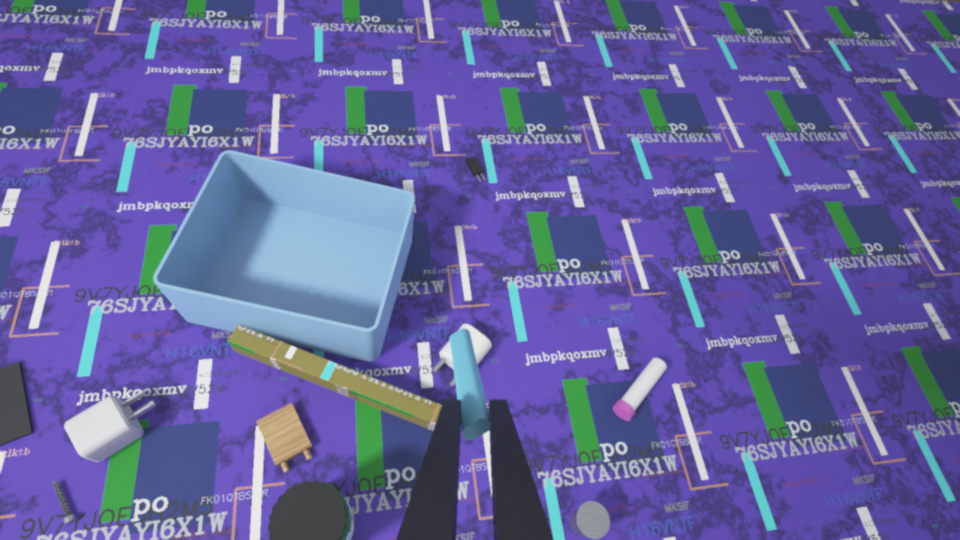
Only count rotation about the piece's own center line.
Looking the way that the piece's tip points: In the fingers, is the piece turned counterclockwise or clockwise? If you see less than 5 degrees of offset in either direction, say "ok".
counterclockwise
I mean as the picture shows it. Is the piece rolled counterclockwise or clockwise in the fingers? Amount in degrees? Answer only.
counterclockwise, 31 degrees
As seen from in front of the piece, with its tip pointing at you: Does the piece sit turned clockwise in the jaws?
yes
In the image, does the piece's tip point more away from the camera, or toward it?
away
